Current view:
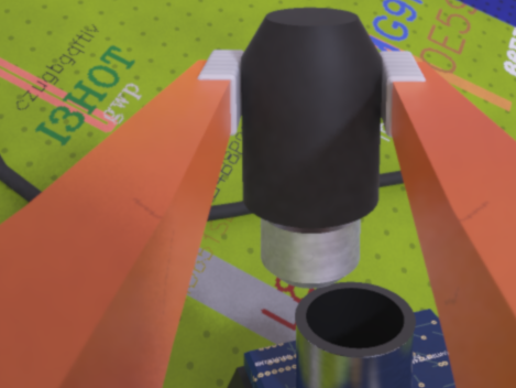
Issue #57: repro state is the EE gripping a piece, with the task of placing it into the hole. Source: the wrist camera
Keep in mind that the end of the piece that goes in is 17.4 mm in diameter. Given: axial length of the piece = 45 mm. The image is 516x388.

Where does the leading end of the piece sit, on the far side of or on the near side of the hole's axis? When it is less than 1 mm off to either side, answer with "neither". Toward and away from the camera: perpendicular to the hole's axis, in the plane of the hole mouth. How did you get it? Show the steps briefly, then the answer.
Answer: Tip at [310, 268], hole at [354, 316]
Gap along the axis ≈ 10.9 mm
Pushed straight in, it lands at [309, 324]
Its miss has a component of 9.5 px to the near side
Scale that way ≈ 3.44 px/mm
Offset = 9.5 / 3.44 = 2.8 mm
Final answer: Near side
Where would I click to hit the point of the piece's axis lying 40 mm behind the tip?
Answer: [311, 48]
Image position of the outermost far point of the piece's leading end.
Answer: [311, 250]
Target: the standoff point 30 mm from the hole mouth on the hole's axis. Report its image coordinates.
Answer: [358, 161]
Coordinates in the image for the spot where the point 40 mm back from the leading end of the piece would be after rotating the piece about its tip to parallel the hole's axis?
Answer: [311, 48]
